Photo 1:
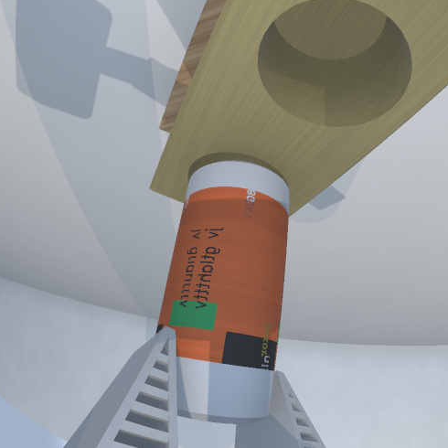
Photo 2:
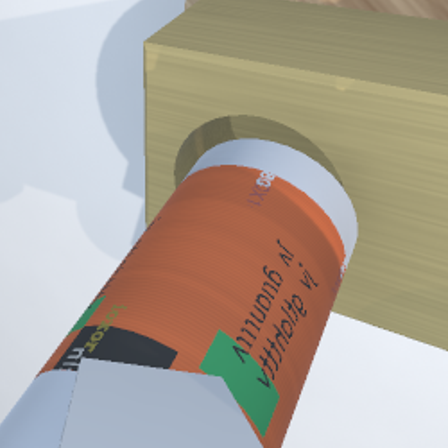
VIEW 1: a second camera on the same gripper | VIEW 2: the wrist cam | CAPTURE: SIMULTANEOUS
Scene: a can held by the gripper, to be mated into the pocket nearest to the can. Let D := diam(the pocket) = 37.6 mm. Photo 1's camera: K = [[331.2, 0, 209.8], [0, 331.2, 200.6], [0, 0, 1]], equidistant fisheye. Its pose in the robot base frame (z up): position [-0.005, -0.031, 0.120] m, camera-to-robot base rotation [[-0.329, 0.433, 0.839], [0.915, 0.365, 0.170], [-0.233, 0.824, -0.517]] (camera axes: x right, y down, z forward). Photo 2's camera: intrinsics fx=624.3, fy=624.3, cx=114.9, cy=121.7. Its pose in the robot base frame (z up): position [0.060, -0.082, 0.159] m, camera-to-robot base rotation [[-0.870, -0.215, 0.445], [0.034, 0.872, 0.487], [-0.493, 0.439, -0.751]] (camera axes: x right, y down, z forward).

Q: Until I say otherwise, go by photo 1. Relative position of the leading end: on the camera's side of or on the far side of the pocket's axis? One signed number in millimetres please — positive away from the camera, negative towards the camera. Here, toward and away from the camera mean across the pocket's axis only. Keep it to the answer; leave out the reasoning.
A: -4.3
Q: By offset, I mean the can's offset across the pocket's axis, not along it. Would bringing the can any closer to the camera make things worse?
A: Yes
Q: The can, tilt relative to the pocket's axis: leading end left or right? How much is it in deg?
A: 4° left
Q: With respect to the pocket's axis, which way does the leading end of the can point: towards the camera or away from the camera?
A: Towards
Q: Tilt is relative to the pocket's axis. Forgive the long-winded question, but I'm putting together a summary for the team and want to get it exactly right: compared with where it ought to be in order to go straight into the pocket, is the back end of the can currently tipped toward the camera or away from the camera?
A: Away
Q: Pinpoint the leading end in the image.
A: (239, 187)
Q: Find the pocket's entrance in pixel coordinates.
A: (237, 187)
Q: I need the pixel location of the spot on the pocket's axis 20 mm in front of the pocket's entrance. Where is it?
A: (226, 235)
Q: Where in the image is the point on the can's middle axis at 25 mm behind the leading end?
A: (230, 254)
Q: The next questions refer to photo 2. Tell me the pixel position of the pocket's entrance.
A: (254, 194)
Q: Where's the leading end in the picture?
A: (271, 205)
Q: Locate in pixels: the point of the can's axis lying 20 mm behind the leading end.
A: (235, 271)
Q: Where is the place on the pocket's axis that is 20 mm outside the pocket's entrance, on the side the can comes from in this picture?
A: (220, 250)
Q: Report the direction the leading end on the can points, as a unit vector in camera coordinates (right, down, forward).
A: [0.50, -0.51, 0.70]
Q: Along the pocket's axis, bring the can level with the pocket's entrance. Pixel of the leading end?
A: (275, 198)
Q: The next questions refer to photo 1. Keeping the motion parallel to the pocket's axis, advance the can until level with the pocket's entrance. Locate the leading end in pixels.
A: (241, 180)
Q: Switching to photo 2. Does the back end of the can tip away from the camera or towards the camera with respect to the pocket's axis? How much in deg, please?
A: 5° away
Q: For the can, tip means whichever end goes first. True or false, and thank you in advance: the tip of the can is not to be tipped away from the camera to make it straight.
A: False
